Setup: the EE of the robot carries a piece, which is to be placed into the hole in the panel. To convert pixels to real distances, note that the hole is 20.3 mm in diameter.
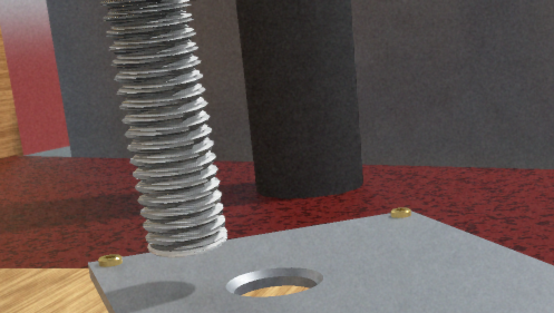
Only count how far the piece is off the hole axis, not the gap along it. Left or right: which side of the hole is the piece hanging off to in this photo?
left
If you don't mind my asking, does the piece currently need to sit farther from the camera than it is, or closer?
closer
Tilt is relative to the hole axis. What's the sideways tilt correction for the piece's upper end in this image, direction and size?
Right, 2°
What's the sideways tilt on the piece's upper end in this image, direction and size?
Left, 2°
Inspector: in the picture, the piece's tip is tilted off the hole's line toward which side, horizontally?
Right
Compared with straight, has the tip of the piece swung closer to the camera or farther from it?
farther
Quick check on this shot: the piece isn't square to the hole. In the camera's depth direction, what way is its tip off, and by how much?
Away from the camera, 5°
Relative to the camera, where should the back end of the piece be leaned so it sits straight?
Away from the camera
